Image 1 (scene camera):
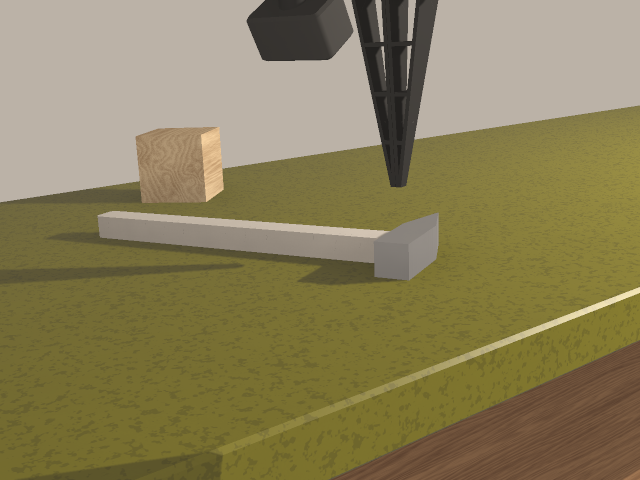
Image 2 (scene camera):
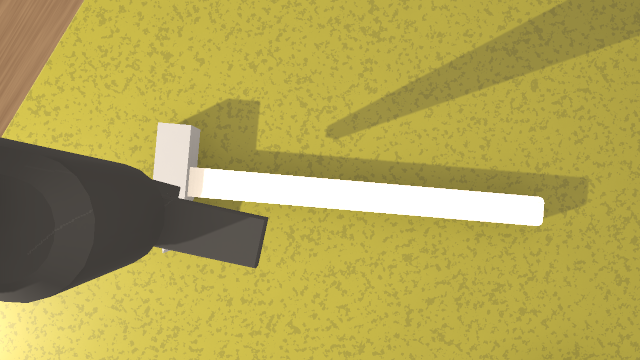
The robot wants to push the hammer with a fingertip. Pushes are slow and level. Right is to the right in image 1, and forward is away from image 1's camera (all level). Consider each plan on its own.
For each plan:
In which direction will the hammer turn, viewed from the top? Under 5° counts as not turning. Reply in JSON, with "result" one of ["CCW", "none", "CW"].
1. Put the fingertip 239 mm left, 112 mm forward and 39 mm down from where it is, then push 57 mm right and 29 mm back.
{"result": "none"}
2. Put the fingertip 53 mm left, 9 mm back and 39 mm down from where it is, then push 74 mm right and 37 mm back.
{"result": "CCW"}
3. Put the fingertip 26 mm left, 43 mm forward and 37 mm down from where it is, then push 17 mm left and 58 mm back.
{"result": "CCW"}
